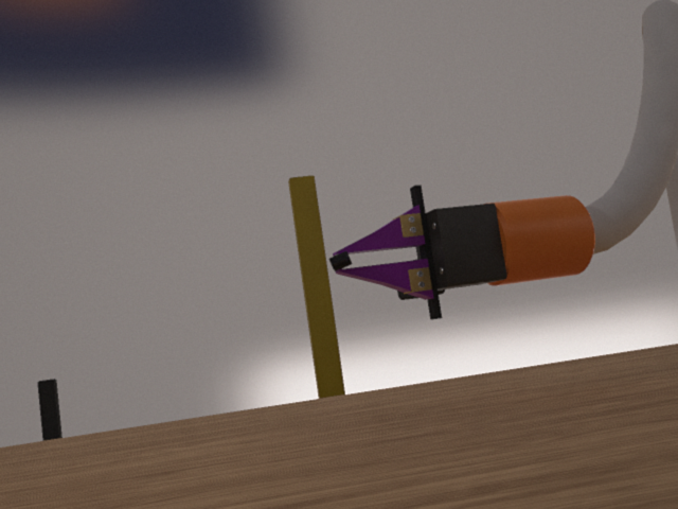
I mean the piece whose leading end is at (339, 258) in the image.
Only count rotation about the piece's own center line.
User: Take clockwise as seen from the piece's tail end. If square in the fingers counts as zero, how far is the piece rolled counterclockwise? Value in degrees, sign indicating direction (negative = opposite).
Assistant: -15
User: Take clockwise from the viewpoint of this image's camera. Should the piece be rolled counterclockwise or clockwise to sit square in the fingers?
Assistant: clockwise
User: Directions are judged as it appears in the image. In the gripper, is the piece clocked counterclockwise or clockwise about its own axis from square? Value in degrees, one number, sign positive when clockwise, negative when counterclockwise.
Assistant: -15
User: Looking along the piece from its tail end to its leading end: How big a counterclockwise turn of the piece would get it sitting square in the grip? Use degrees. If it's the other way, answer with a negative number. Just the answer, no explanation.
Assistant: 15
